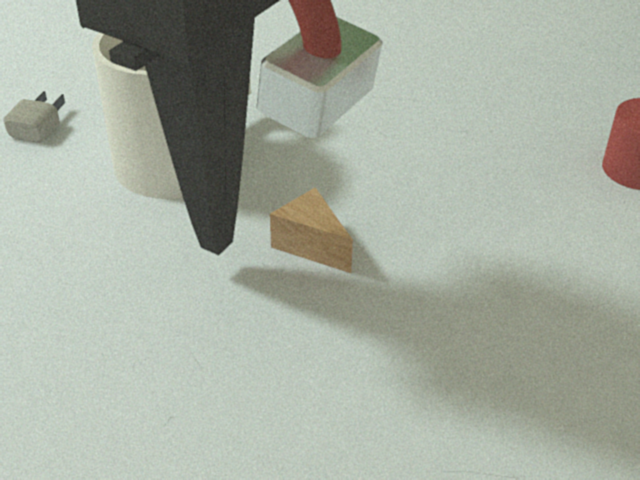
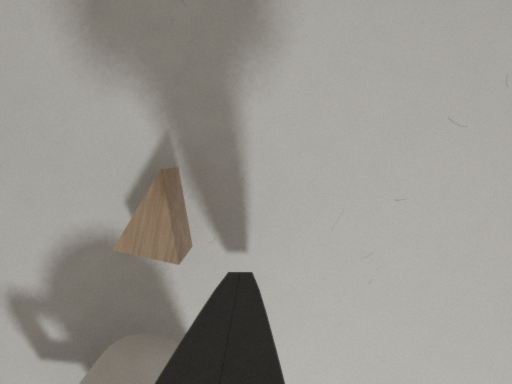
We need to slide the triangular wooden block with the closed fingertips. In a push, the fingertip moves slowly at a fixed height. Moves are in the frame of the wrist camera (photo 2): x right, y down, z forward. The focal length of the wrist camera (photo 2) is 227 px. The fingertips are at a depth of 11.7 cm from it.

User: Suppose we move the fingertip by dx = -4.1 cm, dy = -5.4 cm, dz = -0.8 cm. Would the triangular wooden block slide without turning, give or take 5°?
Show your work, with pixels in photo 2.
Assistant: The push goes from (240, 280) to (155, 174).
In photo 2, it goes mostly up.
The center of mass is at (160, 222).
The push's line passes right of the center of mass.
Pushing up, right of the center of mass, turns it counterclockwise.
Answer: No
